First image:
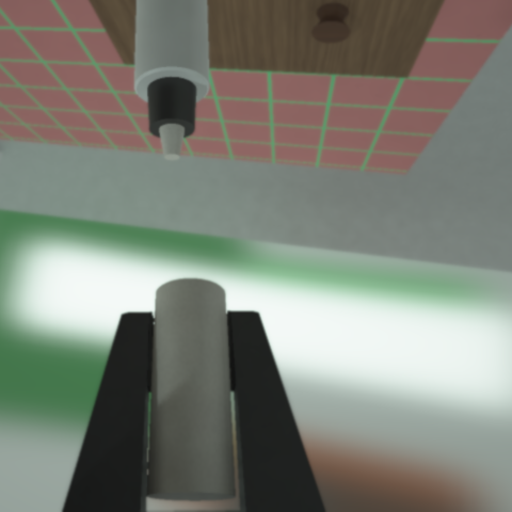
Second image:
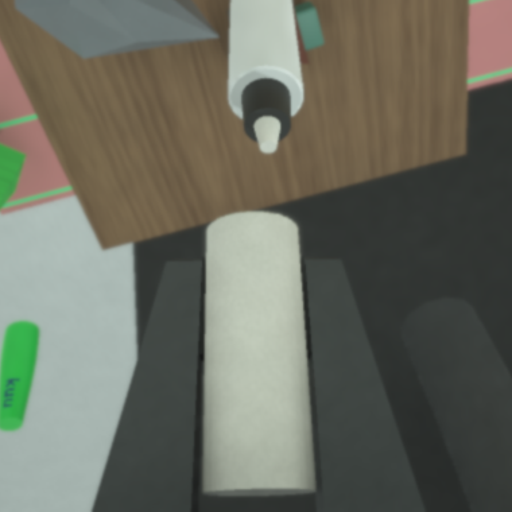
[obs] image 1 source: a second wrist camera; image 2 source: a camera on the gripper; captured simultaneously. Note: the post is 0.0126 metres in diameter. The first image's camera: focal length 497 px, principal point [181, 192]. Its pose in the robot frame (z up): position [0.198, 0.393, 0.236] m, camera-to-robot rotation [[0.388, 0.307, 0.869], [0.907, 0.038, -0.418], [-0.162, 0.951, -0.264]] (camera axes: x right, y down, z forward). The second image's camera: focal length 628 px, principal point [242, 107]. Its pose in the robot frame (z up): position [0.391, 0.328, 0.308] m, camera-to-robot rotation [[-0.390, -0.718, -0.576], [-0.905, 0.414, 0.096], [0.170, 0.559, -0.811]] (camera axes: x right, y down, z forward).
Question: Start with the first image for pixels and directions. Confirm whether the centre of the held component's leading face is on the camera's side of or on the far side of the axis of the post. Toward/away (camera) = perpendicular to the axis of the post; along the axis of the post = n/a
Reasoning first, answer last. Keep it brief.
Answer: The first image: leading end at [190, 293], post at [171, 157]
The second image: leading end at [252, 230], post at [268, 147]
Let g be the gap along the axis, d the offset away from the first image's camera, and s the offset to the right in the first image
s ≈ 4.2 mm
In the first image it looks 32.0 mm out along the axis: 0.92 g + 0.4 d - 0.01 s = 32.0
In the second image it looks 15.1 mm out along the axis: 0.67 g - 0.74 d - 0.04 s = 15.1
Solving: g = 31.4 mm, d = 7.8 mm
Answer: Far side
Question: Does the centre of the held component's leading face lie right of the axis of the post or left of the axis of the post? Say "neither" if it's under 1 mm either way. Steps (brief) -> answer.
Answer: Leading end at [190, 293], post at [171, 157]
Gap along the axis ≈ 31.4 mm
Pushed straight on, it lands at [188, 169]
Its miss has a component of 16.8 px right
Scale that way ≈ 4.01 px/mm
Offset = 16.8 / 4.01 = 4.2 mm
Answer: Right
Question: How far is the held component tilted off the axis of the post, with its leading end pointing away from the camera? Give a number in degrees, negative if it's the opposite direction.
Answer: 17
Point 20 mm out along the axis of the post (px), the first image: [172, 237]
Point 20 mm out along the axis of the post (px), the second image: [271, 212]
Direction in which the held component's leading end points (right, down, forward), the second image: [-0.02, -0.82, 0.57]
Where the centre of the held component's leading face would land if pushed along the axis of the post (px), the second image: [250, 120]
